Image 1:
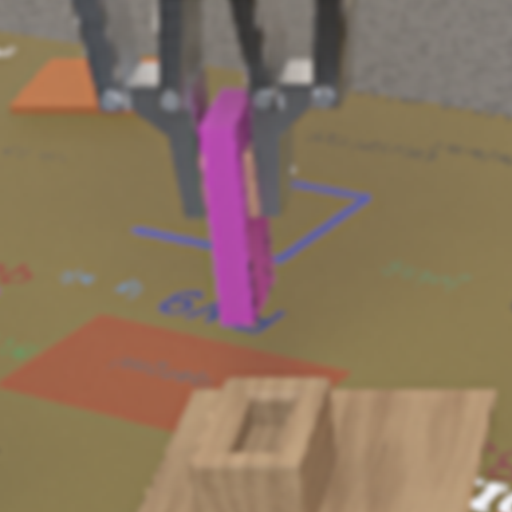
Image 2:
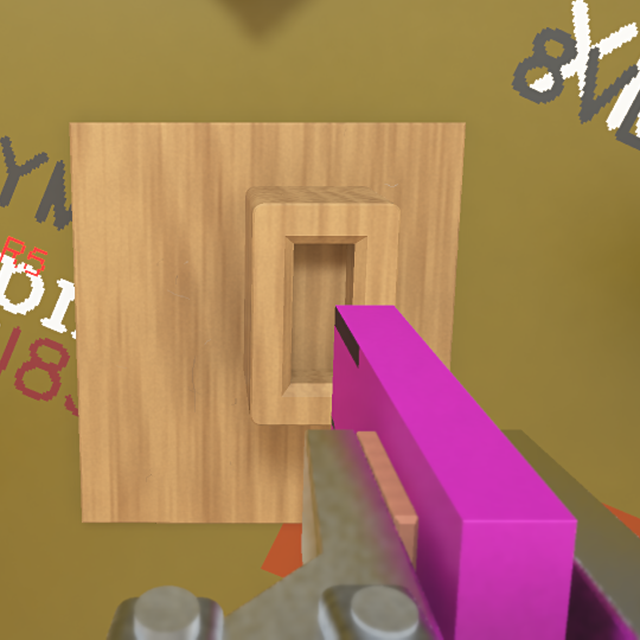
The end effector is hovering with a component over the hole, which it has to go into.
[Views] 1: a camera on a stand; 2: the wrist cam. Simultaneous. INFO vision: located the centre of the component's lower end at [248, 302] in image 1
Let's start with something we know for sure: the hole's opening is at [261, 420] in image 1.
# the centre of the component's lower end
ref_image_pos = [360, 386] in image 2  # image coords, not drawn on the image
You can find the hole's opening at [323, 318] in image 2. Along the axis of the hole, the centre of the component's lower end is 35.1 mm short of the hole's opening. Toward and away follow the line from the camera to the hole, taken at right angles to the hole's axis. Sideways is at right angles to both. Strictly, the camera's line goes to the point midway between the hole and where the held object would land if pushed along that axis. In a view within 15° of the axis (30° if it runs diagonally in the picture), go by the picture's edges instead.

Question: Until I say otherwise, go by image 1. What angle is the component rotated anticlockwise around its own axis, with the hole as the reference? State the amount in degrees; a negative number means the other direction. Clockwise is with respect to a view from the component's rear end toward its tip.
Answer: 0
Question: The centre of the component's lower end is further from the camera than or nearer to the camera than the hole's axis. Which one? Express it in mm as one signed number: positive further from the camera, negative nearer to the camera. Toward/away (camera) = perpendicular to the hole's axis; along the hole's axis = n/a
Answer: -0.7
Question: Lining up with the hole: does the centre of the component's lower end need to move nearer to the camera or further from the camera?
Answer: further
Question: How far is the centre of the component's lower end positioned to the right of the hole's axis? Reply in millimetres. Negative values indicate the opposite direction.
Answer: -0.2
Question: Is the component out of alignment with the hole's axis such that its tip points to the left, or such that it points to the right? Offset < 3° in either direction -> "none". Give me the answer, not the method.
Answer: none
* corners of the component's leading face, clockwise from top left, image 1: [242, 279], [275, 279], [254, 325], [221, 325]
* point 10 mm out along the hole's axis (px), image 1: [258, 386]
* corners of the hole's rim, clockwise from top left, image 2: [295, 246], [357, 246], [351, 387], [291, 387]
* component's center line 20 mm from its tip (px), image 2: [394, 452]
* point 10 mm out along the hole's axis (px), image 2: [332, 335]
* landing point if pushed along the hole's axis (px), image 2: [323, 314]
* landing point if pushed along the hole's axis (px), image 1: [261, 421]
